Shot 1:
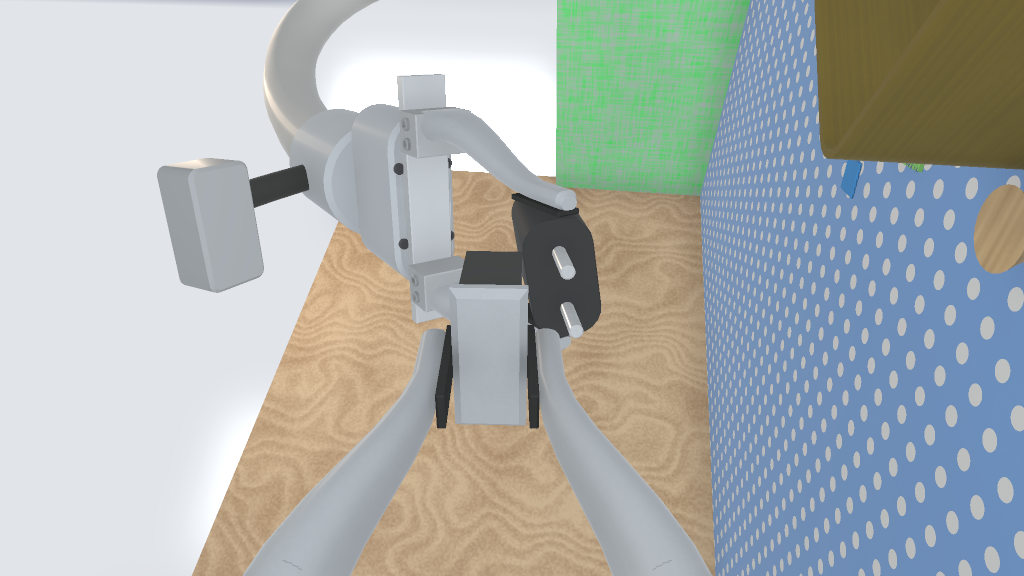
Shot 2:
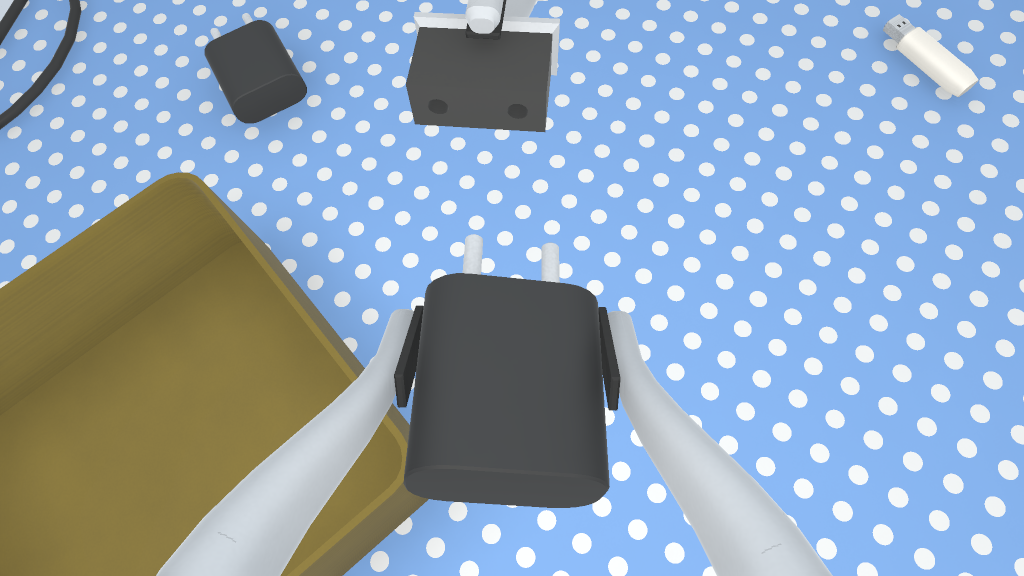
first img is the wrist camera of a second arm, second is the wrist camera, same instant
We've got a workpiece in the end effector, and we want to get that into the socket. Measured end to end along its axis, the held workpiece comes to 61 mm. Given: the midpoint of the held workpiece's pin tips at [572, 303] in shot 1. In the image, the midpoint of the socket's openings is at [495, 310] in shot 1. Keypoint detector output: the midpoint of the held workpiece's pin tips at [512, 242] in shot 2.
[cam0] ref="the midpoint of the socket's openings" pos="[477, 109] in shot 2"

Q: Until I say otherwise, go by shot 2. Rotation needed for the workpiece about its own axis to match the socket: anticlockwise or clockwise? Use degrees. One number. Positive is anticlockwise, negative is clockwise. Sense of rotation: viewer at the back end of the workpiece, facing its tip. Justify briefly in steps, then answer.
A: Across its tip, its midline runs from [465, 237] to [558, 247]
Matched to the socket, that would run from [465, 242] to [559, 242]
So it's rolled about 9° clockwise
=> 9
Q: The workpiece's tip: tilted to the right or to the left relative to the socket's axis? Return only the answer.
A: Left
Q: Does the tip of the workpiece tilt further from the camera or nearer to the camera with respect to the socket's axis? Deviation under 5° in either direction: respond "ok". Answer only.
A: Further
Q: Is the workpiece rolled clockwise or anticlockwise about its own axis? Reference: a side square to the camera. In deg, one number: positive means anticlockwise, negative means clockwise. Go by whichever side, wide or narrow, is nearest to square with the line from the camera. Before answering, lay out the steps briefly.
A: Across its tip, its midline runs from [465, 237] to [558, 247]
Square to the camera, that would run from [465, 241] to [559, 243]
So it's rolled about 8° clockwise
=> -8
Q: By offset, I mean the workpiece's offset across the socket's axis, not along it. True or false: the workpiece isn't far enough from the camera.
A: False
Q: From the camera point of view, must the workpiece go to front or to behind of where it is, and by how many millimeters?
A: To front, 19.5 mm
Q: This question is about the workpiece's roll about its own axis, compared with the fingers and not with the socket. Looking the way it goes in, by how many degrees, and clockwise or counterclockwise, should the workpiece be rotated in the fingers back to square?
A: It should be rotated 9° counterclockwise back to square.
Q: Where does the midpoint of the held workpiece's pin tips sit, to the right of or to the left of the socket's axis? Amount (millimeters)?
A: Right, 12.8 mm
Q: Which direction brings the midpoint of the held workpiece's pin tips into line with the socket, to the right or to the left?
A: Left
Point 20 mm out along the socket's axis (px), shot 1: [498, 275]
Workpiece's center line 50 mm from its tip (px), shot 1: [549, 247]
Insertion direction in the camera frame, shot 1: [-0.03, 0.45, -0.89]
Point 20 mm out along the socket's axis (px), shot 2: [466, 177]
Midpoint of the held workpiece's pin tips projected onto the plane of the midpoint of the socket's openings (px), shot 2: [521, 167]
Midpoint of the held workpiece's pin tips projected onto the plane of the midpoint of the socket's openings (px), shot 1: [577, 346]
